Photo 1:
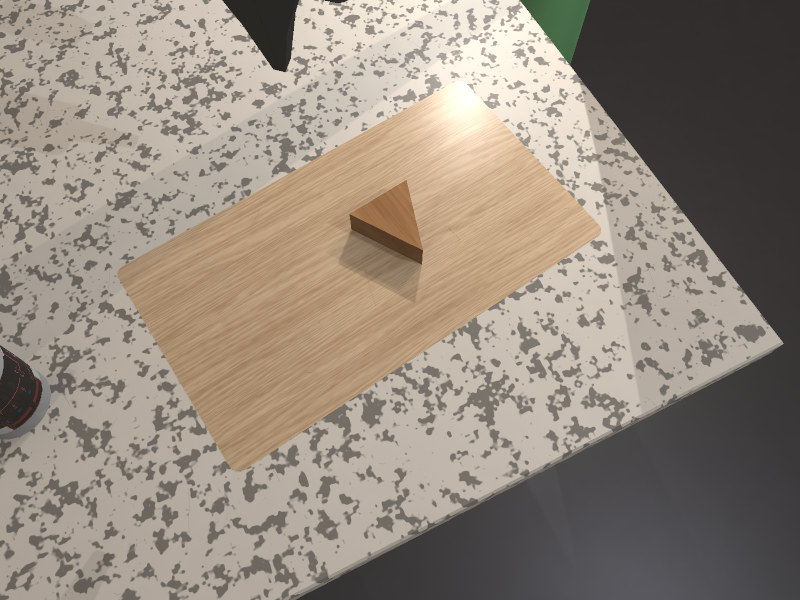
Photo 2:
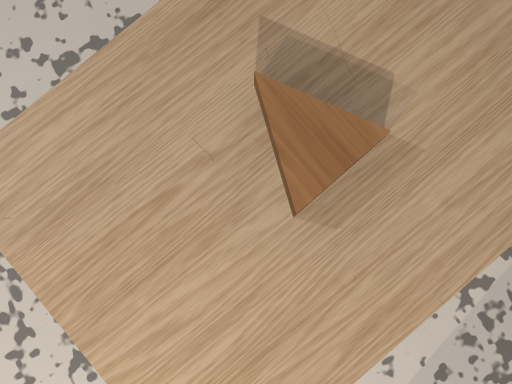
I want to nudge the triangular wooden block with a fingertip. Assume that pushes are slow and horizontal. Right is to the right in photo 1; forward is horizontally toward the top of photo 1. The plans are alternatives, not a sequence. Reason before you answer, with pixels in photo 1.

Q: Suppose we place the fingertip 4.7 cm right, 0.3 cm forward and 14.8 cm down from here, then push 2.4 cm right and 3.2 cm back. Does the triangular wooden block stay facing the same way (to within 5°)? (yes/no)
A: Center of mass: (392, 221)
Path: (359, 181) to (386, 211)
Looking along the push, its line passes 0.1 cm left of the center of mass.
That leaves almost no lever to turn it.
Answer: yes

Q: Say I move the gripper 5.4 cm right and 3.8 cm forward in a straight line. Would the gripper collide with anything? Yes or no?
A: Path of the gripper's tip: (282, 65) to (360, 24)
Height above the table: 16.5 cm to 16.5 cm
Nothing is in the way.
Answer: No
